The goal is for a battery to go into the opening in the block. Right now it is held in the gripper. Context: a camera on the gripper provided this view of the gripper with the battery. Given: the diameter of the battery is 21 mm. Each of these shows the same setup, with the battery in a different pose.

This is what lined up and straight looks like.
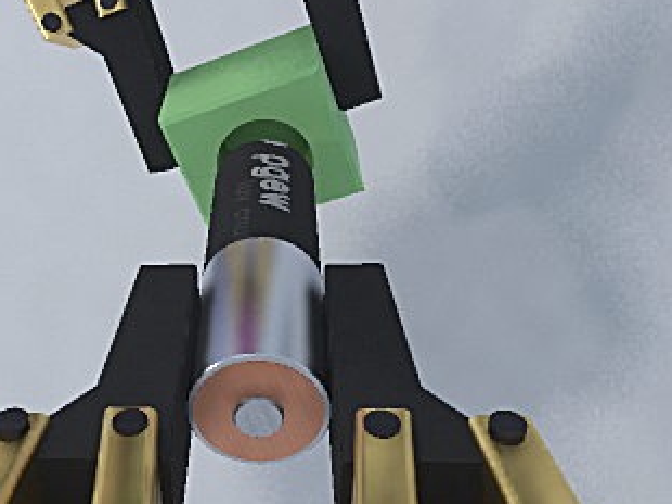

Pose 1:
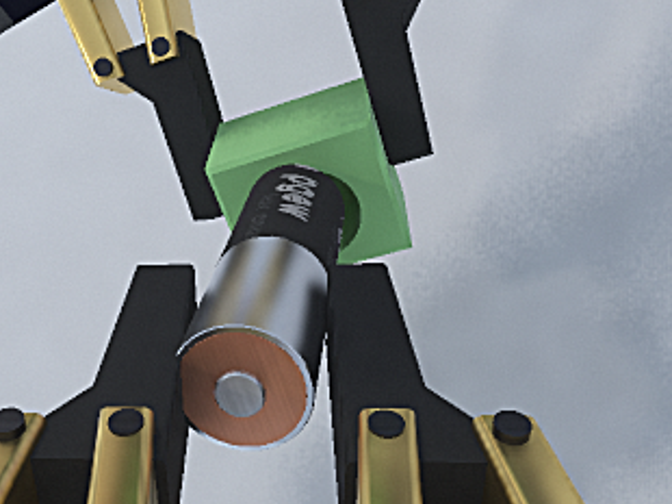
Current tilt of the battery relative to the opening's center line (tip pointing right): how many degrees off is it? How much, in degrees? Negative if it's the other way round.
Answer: 4
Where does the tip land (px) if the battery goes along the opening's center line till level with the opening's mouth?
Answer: (296, 204)

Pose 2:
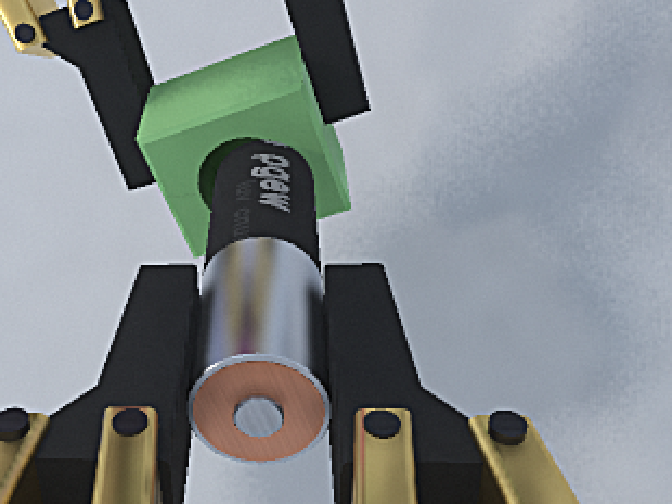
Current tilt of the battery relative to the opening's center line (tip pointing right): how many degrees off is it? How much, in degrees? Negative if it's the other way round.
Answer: 1
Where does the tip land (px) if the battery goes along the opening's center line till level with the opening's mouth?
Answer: (264, 183)

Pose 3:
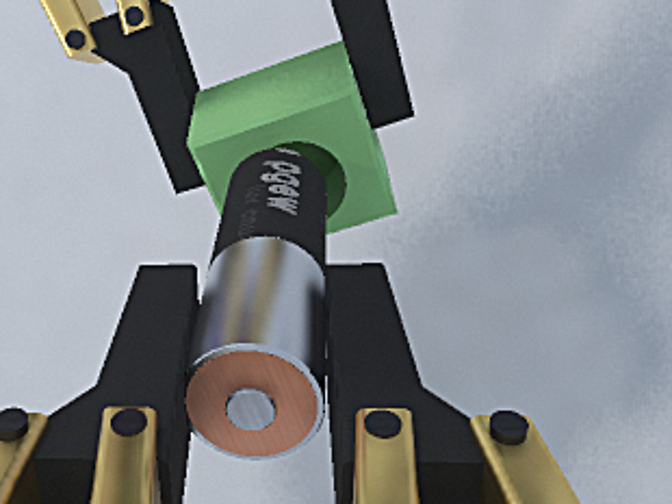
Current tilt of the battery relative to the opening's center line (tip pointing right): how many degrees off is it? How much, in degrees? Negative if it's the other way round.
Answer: 3
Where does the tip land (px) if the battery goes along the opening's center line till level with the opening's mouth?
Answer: (277, 186)

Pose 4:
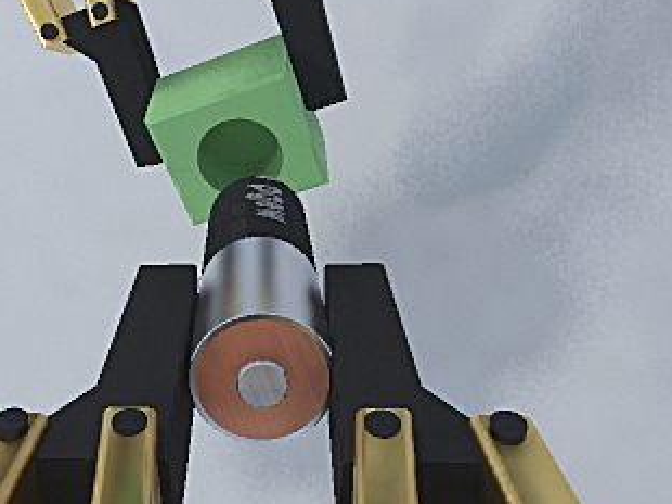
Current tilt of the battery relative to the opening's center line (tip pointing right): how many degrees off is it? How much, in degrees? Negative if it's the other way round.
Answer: -1
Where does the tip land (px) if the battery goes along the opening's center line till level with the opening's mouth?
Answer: (259, 157)

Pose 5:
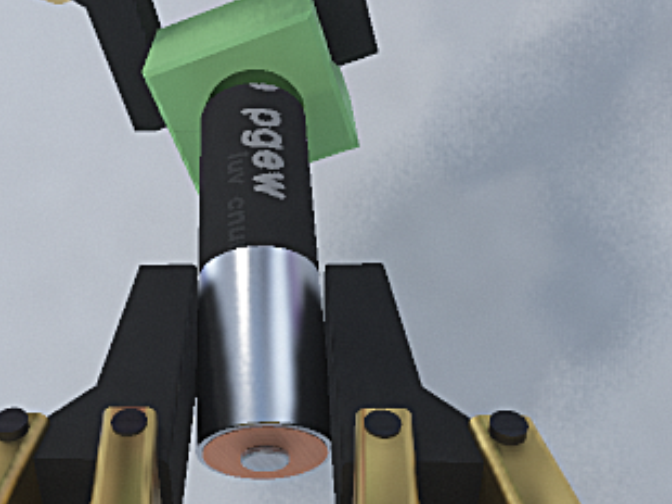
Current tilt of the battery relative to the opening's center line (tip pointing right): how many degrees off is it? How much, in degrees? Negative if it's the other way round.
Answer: -4
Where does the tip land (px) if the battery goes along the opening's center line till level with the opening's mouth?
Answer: (253, 103)

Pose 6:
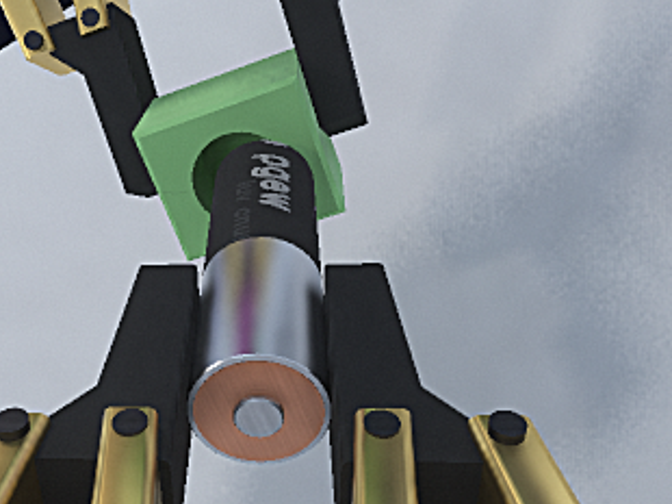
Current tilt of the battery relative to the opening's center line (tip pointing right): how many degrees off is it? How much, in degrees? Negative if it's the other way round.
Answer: -3
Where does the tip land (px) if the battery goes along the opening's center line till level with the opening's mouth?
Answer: (264, 182)
